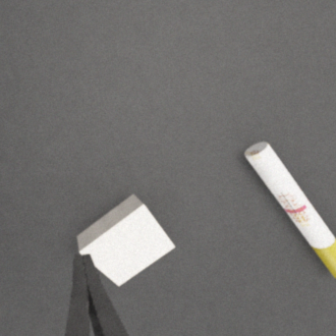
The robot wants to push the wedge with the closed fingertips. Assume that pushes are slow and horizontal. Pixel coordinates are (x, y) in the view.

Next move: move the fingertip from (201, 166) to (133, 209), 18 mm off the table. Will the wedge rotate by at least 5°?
Yes
